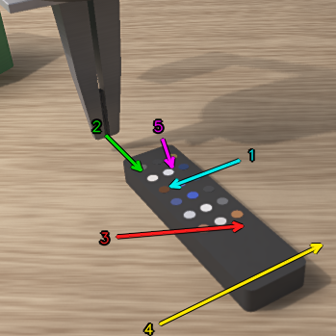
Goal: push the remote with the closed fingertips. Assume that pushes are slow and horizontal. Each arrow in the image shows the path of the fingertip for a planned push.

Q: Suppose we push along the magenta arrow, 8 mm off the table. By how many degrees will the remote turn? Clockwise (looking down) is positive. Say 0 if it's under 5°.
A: 0
